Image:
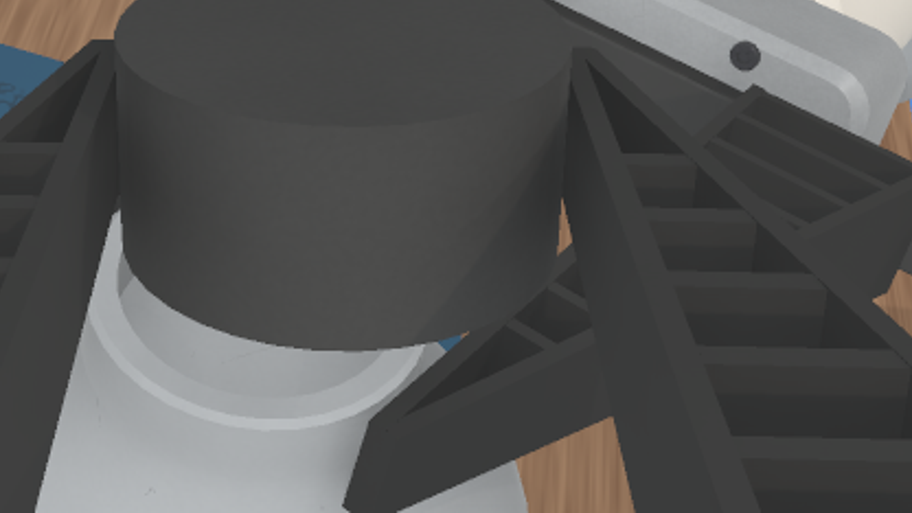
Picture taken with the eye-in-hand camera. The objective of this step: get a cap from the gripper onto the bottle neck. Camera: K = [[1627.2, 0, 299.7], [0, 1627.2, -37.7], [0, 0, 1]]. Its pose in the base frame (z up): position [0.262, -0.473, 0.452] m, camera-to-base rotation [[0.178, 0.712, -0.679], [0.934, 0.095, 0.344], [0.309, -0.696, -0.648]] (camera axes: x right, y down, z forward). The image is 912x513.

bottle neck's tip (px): (260, 282)
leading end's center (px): (339, 231)
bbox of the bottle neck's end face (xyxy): [92, 166, 425, 418]
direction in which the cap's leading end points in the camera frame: [-0.01, 0.94, 0.34]
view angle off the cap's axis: 61°
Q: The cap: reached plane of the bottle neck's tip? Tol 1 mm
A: no
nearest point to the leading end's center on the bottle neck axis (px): (279, 167)
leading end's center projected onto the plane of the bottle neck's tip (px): (316, 346)
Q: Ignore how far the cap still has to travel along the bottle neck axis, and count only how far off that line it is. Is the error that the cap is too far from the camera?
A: No
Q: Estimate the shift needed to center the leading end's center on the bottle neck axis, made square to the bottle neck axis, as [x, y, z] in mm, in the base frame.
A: [-9.8, -4.2, -2.2]
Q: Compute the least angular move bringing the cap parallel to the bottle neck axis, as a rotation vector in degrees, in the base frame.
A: [-3, 17, 2]
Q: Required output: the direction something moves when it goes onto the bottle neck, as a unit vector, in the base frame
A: [0.16, 0.16, -0.98]
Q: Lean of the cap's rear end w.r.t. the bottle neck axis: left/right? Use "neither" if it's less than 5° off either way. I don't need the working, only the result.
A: left
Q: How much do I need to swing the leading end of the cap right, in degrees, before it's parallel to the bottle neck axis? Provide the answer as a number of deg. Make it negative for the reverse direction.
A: -9
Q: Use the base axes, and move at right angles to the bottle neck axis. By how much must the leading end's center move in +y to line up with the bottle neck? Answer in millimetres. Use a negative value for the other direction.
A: -4.2
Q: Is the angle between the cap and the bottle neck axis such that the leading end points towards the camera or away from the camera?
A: towards
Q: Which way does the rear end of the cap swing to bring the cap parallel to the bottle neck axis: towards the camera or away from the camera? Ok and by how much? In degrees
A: towards, 15°
